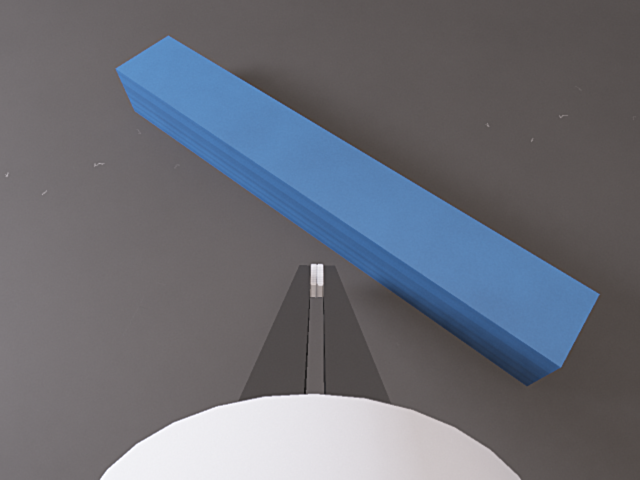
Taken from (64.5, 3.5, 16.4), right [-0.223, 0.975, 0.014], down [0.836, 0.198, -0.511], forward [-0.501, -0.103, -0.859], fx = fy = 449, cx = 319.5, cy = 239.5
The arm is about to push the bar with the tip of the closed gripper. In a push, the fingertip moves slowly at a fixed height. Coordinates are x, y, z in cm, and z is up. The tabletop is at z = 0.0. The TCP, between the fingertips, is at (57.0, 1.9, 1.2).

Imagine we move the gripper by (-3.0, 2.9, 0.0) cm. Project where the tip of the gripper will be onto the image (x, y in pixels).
(403, 220)

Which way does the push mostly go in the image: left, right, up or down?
right

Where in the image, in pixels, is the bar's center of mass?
(320, 184)

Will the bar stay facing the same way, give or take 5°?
No

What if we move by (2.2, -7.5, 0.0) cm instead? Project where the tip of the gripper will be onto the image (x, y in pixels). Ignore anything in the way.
(106, 281)

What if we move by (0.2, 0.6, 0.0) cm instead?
(331, 277)
